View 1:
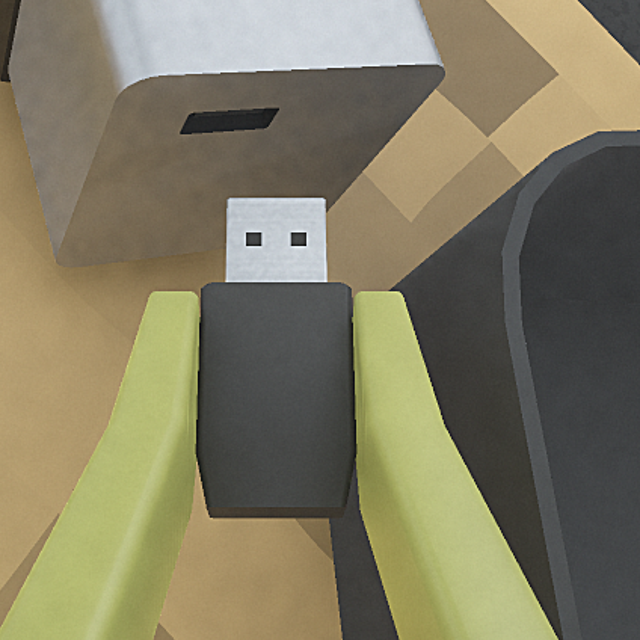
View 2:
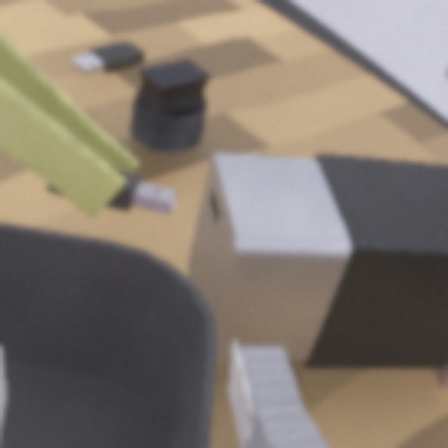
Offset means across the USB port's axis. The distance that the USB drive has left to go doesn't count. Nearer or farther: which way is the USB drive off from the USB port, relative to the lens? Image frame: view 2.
Nearer
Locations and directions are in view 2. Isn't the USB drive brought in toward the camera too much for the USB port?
Yes
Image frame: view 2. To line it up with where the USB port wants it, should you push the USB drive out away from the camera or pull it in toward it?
Push out
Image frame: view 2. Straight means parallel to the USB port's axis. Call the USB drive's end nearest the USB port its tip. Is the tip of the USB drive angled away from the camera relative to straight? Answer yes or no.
no
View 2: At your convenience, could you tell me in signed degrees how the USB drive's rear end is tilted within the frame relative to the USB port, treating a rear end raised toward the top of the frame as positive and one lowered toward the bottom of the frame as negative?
+10.8°
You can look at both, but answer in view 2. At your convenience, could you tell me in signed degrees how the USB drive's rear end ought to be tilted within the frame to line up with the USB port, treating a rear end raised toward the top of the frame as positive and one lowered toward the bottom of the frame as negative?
-10.8°
